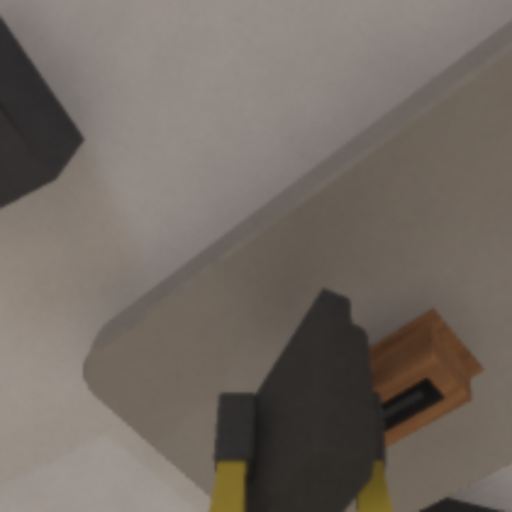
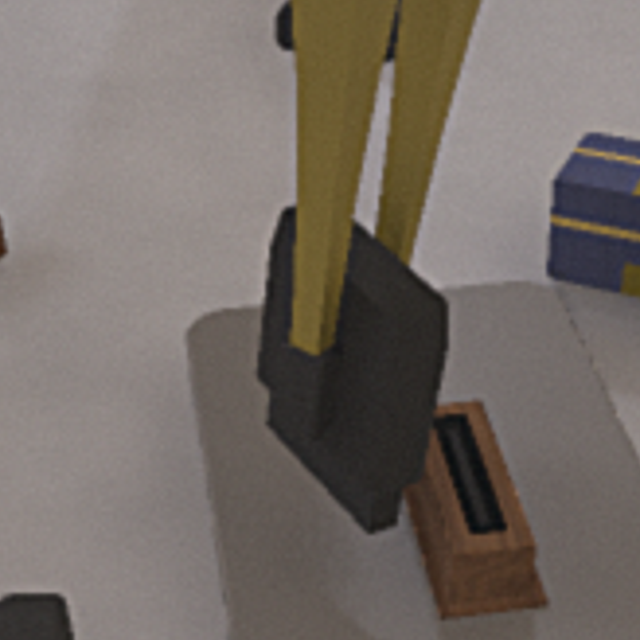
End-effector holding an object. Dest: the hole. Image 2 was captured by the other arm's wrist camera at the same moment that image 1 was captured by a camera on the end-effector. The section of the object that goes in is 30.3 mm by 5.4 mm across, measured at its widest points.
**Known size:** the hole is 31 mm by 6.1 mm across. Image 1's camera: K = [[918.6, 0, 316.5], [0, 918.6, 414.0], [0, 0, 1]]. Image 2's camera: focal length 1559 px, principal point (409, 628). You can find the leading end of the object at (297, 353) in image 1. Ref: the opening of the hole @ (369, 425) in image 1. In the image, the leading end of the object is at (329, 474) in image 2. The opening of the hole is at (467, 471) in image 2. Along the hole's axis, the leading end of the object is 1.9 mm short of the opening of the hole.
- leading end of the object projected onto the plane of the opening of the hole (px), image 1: (298, 347)

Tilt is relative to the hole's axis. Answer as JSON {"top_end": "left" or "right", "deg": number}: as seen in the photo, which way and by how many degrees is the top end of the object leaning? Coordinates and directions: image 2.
{"top_end": "right", "deg": 9}

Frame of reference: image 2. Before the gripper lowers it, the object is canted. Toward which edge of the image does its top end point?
Right
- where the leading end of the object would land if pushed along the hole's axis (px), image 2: (329, 484)
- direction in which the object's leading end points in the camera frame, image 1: [-0.02, -0.71, 0.70]

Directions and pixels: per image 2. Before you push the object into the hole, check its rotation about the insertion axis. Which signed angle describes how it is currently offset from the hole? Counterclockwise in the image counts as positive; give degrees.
+24°

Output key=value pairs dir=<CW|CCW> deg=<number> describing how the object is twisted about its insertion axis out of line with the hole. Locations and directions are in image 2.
dir=CCW deg=24
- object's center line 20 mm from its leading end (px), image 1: (298, 434)
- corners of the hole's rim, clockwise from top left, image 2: (429, 416), (466, 412), (509, 531), (470, 536)
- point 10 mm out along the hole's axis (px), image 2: (469, 419)

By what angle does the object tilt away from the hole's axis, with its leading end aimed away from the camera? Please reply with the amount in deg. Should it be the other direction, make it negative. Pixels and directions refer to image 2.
-1

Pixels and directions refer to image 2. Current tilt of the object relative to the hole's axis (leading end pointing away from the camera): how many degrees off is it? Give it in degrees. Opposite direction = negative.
-1
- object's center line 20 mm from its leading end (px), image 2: (345, 365)

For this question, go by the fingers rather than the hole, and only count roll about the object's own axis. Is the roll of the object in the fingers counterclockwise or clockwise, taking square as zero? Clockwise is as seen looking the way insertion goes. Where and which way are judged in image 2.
clockwise
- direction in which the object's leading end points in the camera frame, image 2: [-0.16, 0.73, 0.66]
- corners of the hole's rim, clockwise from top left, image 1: (297, 452), (427, 376), (446, 398), (316, 470)

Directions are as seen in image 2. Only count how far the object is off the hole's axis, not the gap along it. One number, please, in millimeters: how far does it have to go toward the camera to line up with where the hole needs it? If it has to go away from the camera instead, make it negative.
-3.4 mm
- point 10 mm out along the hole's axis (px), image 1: (367, 460)

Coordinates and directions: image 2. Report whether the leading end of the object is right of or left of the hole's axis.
left

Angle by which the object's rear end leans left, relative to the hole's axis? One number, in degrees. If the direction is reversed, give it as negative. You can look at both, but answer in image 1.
-6

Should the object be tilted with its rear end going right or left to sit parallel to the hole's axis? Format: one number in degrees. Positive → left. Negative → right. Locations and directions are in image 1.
+6

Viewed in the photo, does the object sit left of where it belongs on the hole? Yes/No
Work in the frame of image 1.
Yes

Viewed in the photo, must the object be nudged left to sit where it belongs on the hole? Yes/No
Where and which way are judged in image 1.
No
